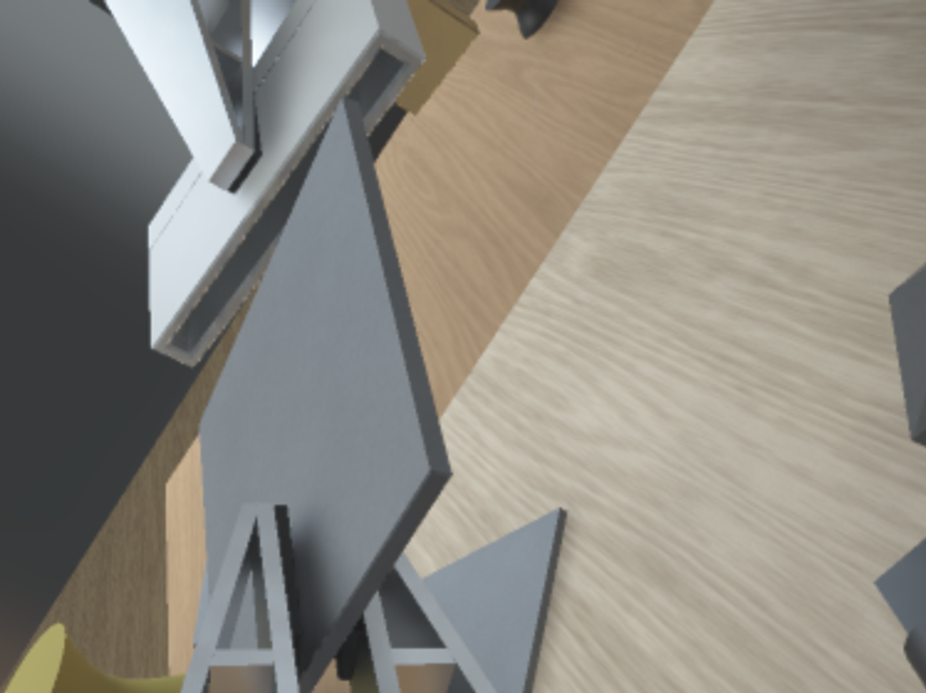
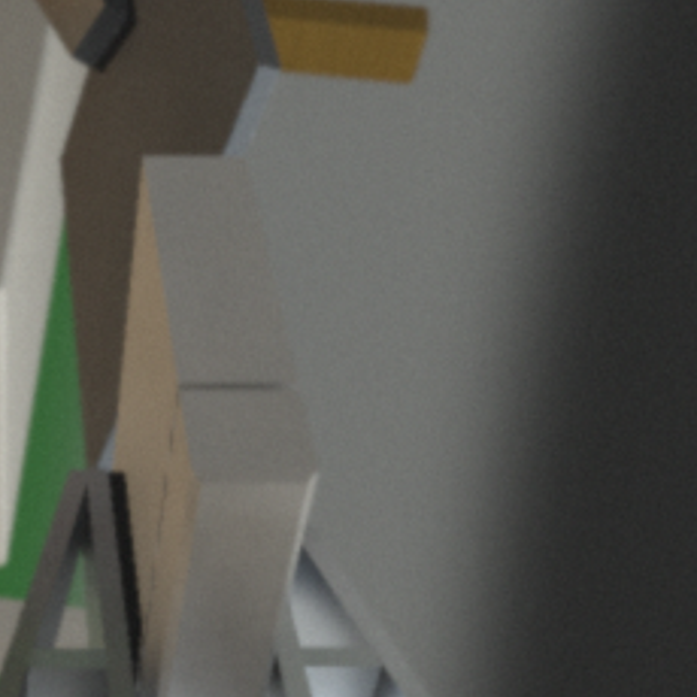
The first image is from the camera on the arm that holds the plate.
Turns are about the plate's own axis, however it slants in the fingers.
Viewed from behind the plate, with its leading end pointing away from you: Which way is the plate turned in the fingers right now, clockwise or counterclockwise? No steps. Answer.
Clockwise
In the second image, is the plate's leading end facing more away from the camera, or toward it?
Toward
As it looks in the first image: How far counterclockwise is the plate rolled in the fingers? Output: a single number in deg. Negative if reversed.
-17
